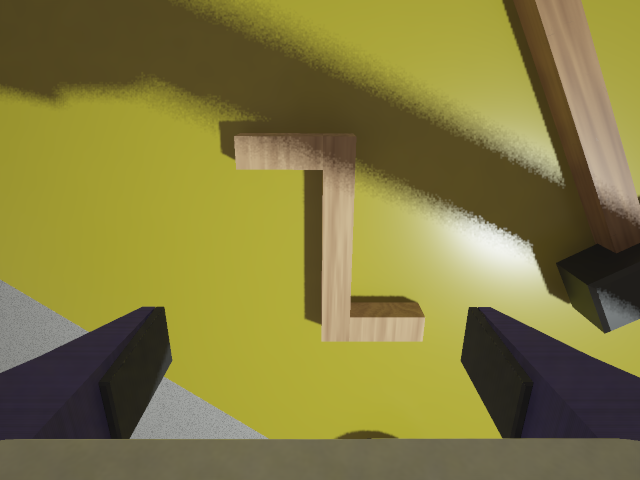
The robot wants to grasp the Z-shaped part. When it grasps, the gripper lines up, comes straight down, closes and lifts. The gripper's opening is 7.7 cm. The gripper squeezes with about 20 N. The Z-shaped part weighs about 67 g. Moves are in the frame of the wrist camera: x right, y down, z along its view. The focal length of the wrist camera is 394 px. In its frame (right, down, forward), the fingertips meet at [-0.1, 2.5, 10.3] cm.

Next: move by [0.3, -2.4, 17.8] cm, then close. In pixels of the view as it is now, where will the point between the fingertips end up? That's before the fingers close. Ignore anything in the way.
[322, 240]

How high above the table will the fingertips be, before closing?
0.4 cm

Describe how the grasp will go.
It's held firmly, and lifts cleanly.
